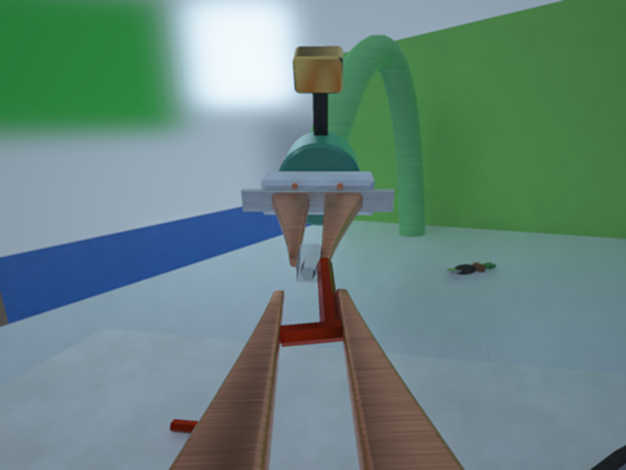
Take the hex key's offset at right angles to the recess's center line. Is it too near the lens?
Yes

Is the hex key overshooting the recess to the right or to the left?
right

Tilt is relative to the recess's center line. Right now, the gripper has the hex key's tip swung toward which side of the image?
Left
